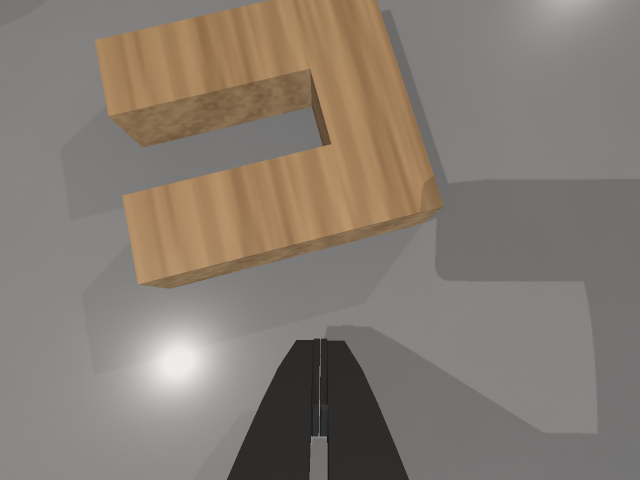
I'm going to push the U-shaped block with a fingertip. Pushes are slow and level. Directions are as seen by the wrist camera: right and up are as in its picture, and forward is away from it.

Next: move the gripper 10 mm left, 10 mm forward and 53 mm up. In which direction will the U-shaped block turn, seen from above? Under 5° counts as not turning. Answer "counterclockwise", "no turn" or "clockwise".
no turn

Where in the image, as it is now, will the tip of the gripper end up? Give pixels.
(290, 186)

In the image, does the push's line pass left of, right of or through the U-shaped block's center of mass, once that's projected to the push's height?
Through it
